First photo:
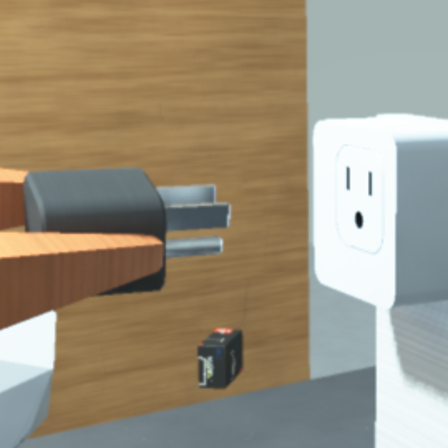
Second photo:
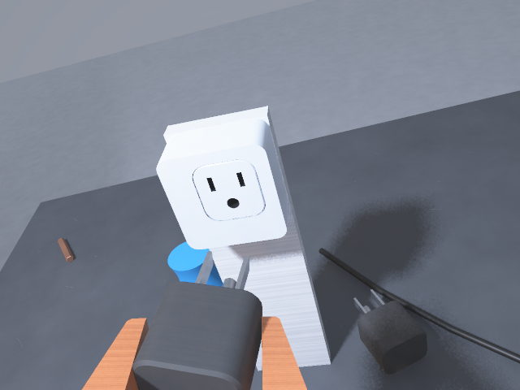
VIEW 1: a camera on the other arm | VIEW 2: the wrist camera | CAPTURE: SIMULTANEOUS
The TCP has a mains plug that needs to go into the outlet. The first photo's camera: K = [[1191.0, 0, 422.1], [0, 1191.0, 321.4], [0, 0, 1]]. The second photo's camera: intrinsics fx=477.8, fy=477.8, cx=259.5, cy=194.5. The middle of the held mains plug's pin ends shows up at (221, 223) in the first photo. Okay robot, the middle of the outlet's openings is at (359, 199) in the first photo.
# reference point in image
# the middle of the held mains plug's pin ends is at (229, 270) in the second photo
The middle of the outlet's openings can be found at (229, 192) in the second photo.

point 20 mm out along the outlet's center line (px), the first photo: (295, 204)
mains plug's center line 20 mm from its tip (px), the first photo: (144, 228)
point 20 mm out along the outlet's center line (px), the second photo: (223, 222)
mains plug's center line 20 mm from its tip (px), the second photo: (214, 316)
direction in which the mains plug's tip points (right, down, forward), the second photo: [0.19, -0.60, 0.78]
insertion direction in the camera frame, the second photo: [0.06, -0.58, 0.81]
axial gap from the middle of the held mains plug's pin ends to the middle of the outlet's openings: 44 mm
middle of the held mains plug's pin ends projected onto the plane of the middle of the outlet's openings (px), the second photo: (241, 195)
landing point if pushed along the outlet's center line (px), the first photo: (367, 211)
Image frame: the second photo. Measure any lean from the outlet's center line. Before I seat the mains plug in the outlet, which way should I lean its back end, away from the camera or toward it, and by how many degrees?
Toward the camera, by 3 degrees.
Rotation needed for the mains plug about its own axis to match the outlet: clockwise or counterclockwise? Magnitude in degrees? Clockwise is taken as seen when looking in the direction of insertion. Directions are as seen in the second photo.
13° counterclockwise
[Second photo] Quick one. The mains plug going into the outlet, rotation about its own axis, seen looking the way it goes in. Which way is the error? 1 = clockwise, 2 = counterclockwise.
1
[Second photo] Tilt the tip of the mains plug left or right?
Left
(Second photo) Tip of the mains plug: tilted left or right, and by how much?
Right by 7°
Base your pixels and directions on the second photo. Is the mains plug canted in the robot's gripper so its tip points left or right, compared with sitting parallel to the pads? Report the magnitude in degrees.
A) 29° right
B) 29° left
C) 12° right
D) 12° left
C
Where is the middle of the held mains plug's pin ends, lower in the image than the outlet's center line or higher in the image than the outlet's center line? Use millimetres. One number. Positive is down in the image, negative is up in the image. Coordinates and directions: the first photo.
4
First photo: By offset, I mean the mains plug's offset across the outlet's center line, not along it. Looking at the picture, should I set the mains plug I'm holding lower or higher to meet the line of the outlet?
higher
